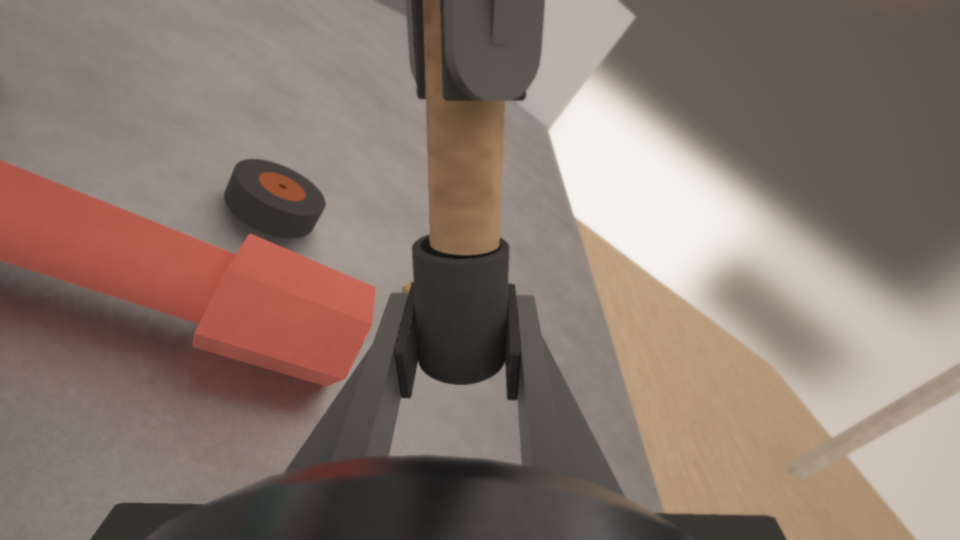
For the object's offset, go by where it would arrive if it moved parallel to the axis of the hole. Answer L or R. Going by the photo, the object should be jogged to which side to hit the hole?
L

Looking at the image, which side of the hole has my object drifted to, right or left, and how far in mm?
Right, 0.8 mm

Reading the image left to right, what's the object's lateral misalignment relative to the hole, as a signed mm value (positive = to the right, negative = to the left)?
+0.8 mm
